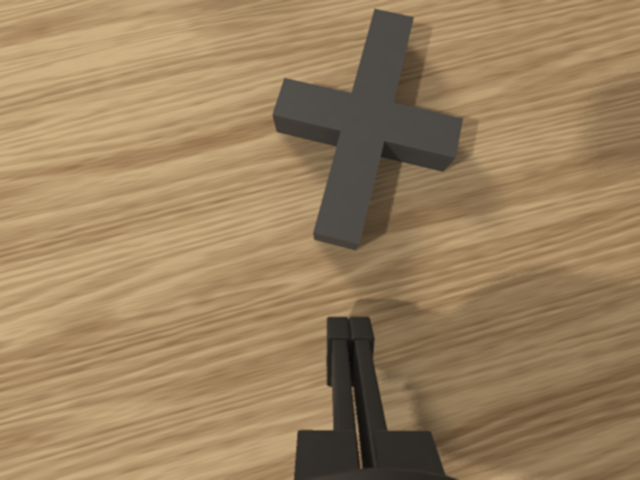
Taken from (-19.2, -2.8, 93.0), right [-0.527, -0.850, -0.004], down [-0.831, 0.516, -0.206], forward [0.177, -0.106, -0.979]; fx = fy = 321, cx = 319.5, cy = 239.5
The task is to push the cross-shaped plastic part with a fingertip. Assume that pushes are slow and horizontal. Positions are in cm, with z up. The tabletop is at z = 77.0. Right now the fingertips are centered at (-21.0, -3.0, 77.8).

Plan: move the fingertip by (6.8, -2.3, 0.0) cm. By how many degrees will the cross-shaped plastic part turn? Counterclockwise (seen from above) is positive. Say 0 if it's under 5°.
-13

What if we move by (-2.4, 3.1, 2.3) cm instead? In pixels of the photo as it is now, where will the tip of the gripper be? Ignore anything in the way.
(317, 451)

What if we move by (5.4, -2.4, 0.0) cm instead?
(329, 216)

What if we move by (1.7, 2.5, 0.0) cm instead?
(281, 337)
